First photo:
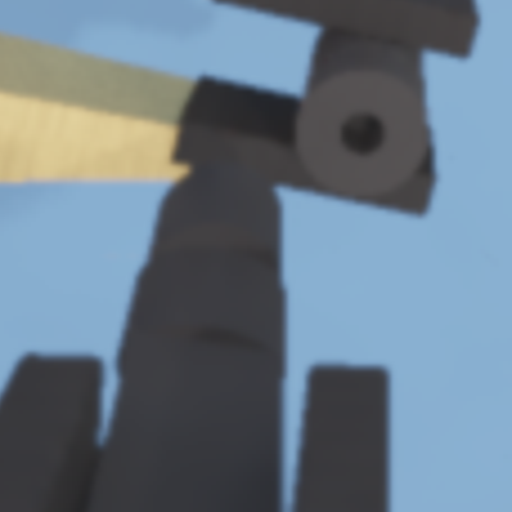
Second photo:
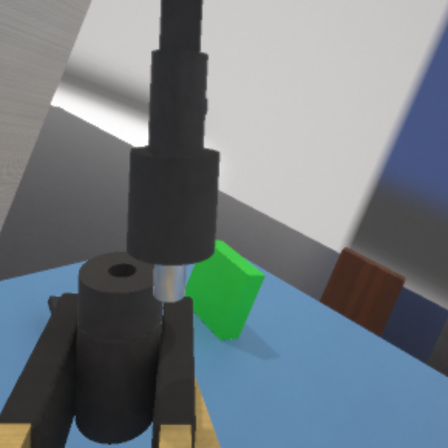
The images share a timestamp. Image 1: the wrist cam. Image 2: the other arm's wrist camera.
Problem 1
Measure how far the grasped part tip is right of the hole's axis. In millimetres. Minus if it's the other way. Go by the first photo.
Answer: -11.6

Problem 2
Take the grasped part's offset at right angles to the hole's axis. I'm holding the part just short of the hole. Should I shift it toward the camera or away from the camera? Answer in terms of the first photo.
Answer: I should shift it toward the camera.

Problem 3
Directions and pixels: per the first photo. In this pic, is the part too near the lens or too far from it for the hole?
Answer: Too far

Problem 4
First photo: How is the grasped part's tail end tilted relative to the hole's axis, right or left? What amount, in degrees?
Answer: 4° right

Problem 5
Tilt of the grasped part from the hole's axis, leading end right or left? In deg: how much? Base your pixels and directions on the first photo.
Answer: 4° left
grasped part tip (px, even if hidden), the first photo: [224, 191]
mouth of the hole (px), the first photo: [362, 133]
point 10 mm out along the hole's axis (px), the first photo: [360, 176]
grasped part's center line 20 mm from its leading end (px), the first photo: [210, 299]
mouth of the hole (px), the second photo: [122, 270]
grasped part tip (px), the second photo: [169, 294]
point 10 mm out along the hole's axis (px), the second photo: [125, 206]
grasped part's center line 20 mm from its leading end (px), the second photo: [176, 136]
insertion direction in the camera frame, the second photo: [-0.07, 0.99, 0.15]
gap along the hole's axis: 2.8 mm
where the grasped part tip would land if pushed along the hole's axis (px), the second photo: [167, 315]
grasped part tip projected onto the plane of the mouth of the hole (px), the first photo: [228, 179]
